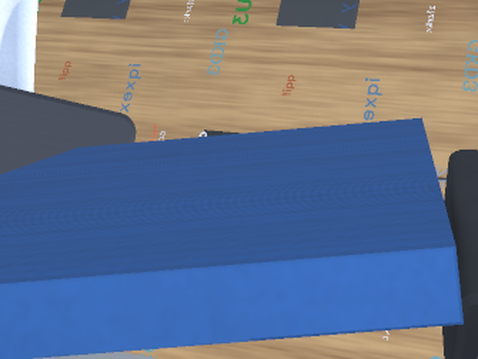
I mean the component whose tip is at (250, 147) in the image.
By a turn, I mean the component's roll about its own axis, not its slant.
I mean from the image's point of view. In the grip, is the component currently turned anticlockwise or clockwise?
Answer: anticlockwise
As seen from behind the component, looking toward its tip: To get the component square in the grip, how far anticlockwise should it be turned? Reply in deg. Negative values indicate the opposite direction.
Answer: -7
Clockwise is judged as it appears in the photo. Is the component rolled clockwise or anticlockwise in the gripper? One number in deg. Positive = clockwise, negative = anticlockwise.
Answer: -7
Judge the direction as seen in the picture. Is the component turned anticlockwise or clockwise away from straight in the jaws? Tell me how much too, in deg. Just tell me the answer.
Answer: anticlockwise, 7 degrees
